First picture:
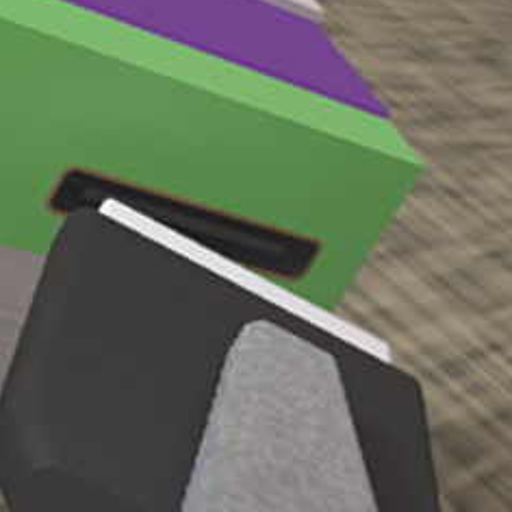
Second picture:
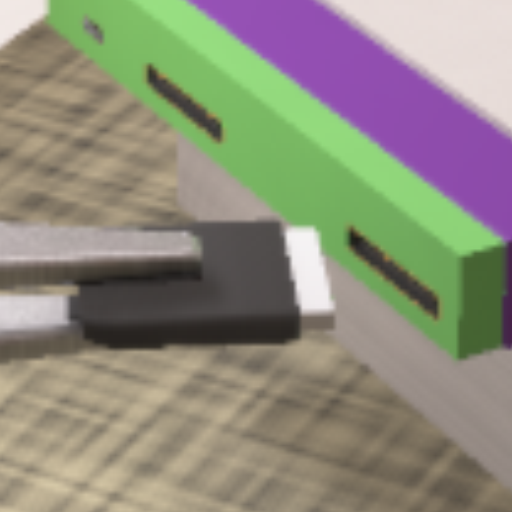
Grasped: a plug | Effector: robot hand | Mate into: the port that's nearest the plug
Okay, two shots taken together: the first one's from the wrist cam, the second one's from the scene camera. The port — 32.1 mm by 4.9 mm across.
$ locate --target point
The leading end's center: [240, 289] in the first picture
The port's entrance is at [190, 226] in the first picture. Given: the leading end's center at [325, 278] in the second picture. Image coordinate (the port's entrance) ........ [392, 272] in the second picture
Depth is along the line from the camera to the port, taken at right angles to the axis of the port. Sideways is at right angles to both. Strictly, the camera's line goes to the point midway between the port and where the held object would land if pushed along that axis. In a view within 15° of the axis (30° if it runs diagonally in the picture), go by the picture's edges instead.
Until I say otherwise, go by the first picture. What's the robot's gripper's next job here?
Tilt the plug's rear end 14 degrees right and 21 degrees away from the camera, pivoting on its leading end. Move the plug 1.4 mm left and 2.3 mm away from the camera. Then push it straight in.
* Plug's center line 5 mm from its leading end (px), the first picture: [239, 312]
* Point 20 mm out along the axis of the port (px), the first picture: [256, 347]
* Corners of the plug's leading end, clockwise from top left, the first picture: [107, 195], [392, 345], [370, 379], [86, 231]
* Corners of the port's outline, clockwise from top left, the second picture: [348, 225], [439, 298], [438, 321], [347, 247]
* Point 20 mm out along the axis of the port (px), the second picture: [303, 299]
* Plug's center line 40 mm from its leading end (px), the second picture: [114, 286]
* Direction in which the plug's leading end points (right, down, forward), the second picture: [1.00, -0.03, 0.07]
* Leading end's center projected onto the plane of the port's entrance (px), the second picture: [389, 258]
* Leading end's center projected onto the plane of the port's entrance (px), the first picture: [193, 204]
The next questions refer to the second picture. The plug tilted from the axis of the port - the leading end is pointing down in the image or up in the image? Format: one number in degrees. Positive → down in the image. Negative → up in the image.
+15
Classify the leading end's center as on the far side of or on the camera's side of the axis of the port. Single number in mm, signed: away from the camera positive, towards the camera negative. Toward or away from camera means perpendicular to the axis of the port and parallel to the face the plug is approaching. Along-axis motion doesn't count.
-0.6
